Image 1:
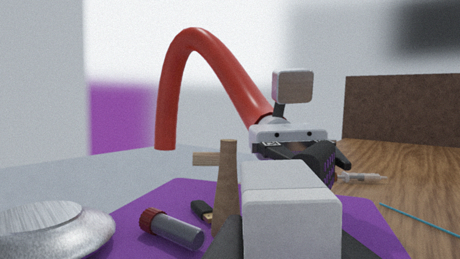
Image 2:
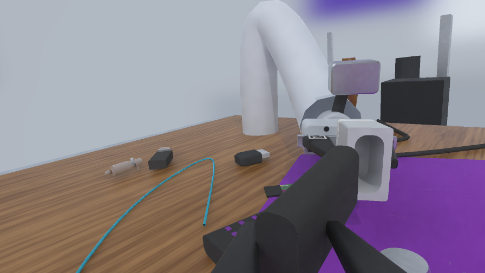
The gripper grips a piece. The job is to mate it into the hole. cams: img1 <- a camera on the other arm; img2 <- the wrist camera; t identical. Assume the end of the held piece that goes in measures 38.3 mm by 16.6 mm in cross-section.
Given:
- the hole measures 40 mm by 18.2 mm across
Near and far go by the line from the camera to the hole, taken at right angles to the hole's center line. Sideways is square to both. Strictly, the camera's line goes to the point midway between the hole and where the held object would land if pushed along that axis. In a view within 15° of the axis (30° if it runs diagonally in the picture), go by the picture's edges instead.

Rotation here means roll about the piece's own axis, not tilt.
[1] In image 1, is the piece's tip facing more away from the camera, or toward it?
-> Toward
